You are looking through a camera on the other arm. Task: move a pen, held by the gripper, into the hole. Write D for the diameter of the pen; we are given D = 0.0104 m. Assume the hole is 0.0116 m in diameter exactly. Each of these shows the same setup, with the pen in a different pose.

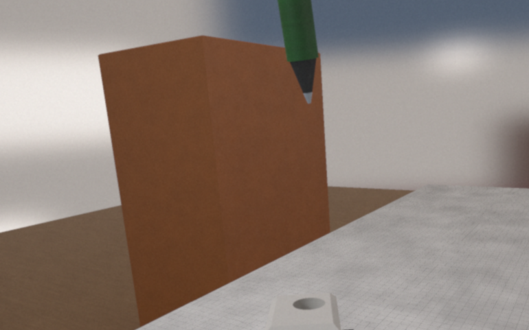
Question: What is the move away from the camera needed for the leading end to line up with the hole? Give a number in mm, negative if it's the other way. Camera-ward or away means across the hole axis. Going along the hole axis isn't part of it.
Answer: -2.3
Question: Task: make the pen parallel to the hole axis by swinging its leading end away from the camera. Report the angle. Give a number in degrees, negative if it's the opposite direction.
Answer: -12
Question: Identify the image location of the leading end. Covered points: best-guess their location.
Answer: (309, 103)

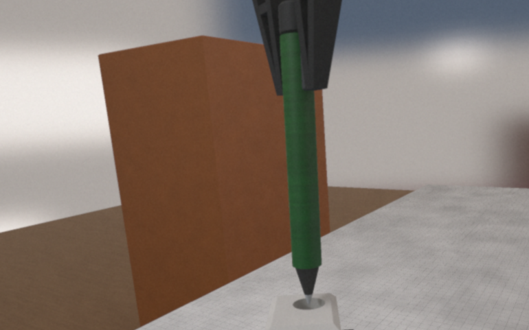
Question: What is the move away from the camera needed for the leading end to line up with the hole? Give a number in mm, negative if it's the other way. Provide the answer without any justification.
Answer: 0.0
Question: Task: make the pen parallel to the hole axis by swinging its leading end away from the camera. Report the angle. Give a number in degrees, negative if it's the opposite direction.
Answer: 0
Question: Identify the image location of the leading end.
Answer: (309, 303)

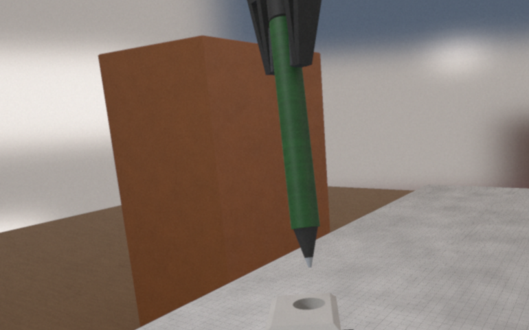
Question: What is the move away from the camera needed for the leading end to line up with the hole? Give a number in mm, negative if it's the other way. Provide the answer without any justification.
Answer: -1.1
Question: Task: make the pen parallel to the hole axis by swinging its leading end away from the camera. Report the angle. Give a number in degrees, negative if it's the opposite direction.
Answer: 14
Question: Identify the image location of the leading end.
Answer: (310, 267)

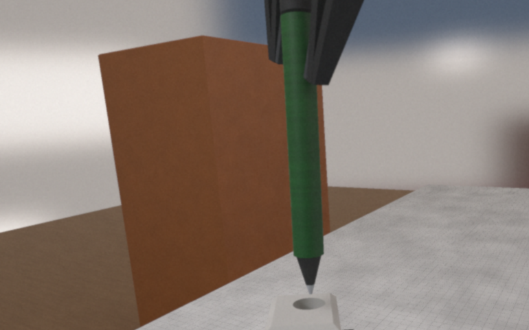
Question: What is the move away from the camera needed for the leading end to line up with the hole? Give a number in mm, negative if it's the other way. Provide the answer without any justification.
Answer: 4.5
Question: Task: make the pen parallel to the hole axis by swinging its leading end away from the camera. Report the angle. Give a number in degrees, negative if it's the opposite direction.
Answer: 0
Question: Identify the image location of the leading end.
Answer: (310, 293)

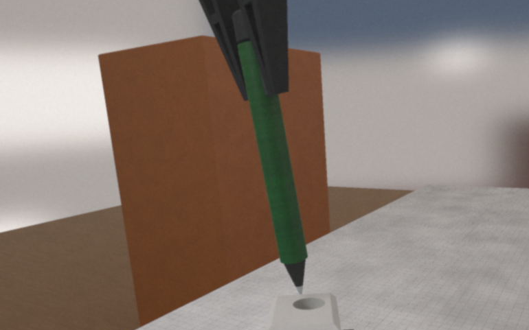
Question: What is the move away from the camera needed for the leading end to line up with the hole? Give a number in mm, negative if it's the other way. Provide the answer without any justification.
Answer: -10.0
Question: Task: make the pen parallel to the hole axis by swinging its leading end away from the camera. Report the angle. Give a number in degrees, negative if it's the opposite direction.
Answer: -3
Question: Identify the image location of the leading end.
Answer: (300, 293)
